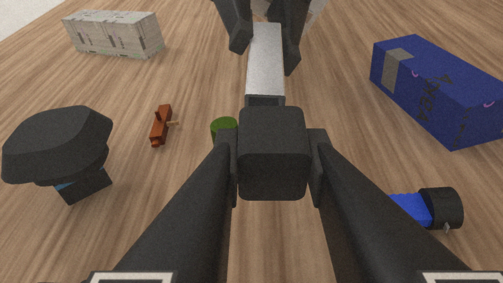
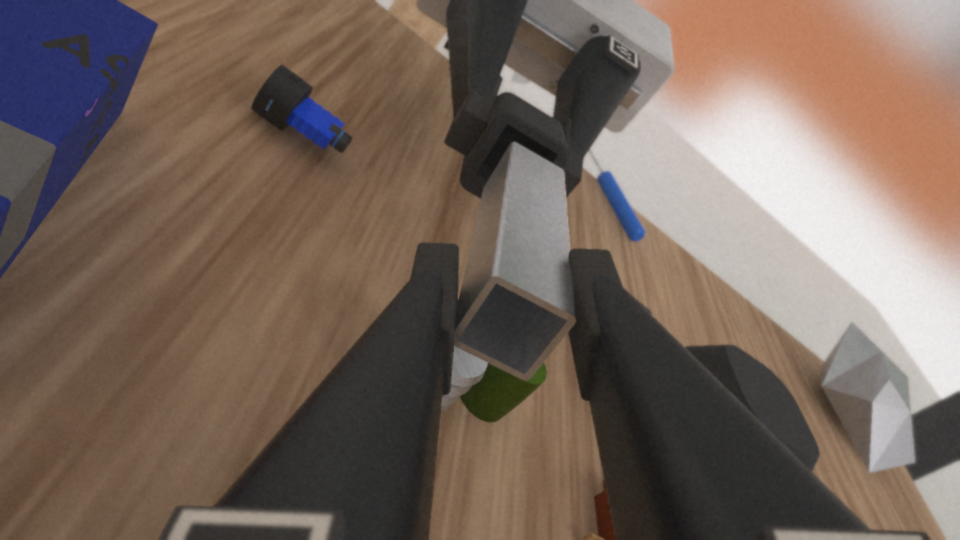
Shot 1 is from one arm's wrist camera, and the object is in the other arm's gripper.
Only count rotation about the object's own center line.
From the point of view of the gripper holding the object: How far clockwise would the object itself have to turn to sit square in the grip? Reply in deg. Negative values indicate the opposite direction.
-27
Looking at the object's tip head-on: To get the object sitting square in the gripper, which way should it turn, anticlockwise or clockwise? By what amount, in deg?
Clockwise, 27 deg
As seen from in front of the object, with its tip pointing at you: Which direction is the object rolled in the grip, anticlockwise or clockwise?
Anticlockwise
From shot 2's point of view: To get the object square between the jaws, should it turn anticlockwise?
Yes
